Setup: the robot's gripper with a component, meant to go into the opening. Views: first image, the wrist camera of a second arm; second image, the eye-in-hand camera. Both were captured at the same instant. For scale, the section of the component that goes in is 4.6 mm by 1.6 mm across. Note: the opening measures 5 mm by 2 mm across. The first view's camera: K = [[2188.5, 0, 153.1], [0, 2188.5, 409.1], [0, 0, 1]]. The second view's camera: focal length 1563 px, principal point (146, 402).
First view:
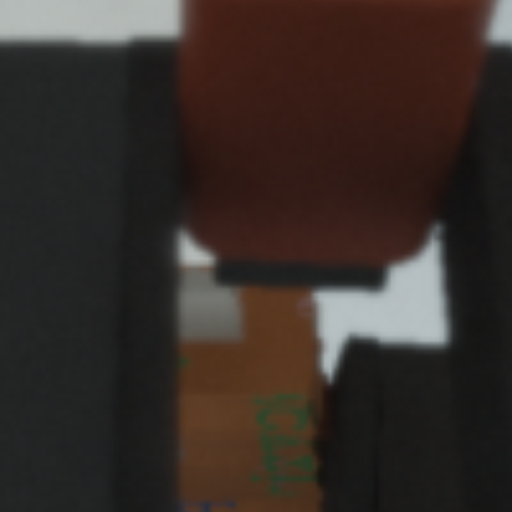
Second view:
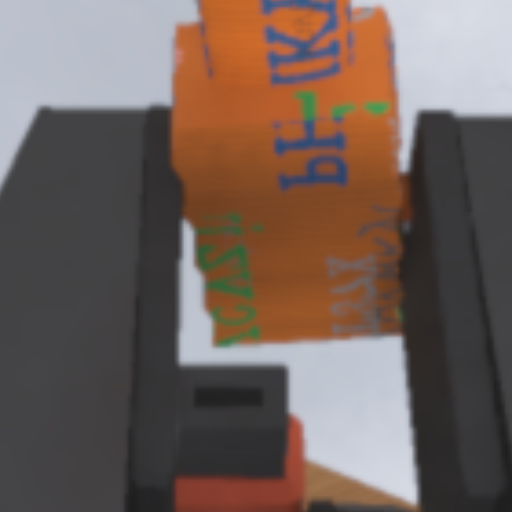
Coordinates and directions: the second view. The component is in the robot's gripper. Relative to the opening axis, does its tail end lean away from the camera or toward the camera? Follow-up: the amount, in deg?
8° toward
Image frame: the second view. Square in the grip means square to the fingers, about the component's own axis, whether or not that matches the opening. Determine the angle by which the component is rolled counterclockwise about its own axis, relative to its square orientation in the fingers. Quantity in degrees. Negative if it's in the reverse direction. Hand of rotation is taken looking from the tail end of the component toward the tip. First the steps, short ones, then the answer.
Across its tip, its midline runs from (276, 334) to (343, 330)
Square in the fingers, that would run from (276, 334) to (343, 331)
So it's rolled about 1° counterclockwise
So: 1
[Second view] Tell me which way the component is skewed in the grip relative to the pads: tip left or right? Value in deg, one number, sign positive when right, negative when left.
8
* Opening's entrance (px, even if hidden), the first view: (301, 236)
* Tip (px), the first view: (192, 282)
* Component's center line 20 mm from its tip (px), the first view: (225, 433)
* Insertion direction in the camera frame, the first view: [-0.02, -0.29, -0.96]
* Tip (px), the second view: (309, 332)
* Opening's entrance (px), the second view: (228, 395)
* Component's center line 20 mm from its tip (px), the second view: (289, 151)
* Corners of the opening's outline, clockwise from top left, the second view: (194, 384), (262, 384), (263, 406), (194, 406)
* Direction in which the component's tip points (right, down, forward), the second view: [0.15, 0.49, 0.86]
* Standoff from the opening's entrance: 7.3 mm
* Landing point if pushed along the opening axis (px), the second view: (305, 396)
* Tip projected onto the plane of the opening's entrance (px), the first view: (192, 232)
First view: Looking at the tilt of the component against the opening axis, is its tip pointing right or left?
Left
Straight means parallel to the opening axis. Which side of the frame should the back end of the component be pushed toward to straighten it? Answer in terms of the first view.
Left
